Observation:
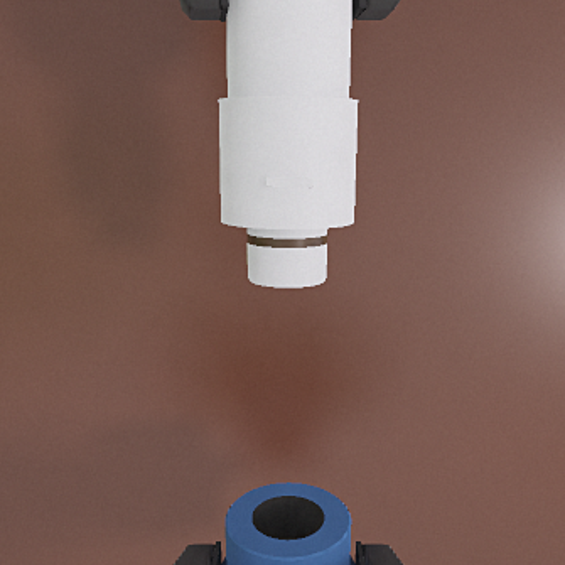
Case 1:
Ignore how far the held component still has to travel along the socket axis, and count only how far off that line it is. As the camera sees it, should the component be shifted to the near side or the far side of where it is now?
the near side
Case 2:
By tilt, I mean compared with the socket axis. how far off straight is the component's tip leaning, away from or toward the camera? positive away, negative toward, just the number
-4°
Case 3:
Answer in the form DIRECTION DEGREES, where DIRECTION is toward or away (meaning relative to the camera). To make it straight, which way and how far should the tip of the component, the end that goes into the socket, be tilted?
away 4
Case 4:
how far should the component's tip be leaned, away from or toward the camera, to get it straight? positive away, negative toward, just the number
+4°
